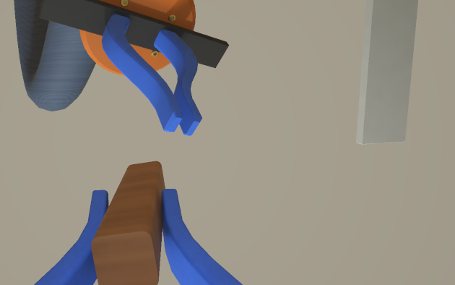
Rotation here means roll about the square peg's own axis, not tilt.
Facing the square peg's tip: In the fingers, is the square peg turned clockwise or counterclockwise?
Clockwise
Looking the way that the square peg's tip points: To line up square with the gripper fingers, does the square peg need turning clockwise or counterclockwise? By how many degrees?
Clockwise, 9°
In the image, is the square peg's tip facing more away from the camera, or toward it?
Away
